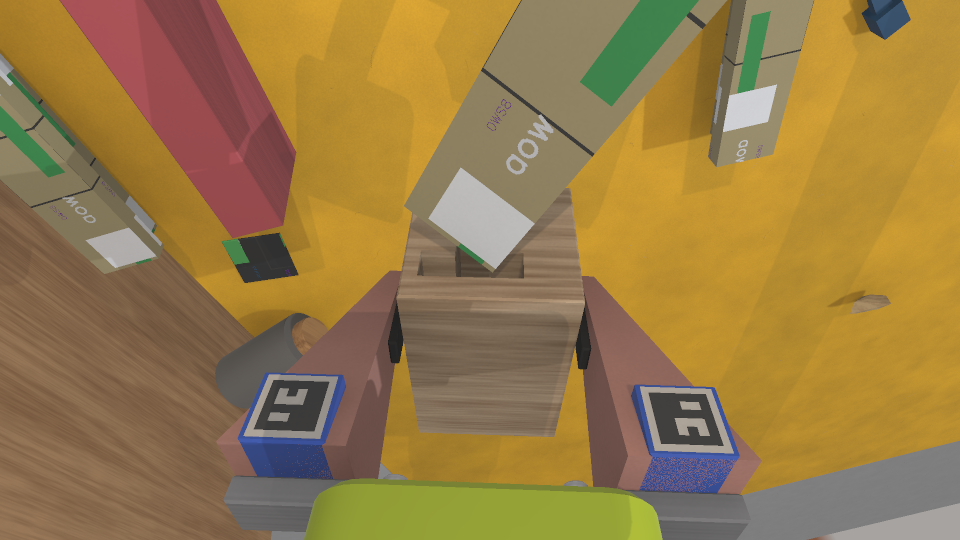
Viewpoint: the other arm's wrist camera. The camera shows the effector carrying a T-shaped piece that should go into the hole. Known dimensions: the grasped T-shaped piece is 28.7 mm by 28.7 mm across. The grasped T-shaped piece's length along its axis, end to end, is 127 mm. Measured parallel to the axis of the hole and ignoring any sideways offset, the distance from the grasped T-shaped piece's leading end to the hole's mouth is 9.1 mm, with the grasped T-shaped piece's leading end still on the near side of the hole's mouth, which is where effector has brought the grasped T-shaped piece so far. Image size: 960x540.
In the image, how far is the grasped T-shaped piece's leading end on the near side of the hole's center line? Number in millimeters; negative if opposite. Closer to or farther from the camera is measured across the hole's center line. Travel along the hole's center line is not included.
-2

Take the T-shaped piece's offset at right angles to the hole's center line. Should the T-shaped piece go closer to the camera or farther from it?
Closer

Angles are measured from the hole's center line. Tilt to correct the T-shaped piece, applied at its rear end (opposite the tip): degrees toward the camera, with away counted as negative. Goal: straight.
-4.5°

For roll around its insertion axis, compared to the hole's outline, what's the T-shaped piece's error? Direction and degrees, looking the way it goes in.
Clockwise 22.5°

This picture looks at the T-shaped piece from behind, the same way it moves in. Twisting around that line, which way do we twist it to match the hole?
Counterclockwise.
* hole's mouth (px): (472, 240)
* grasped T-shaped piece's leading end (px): (470, 212)
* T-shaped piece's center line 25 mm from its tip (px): (515, 147)
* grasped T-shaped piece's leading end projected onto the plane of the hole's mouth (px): (470, 235)
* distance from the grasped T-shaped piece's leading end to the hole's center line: 2 mm
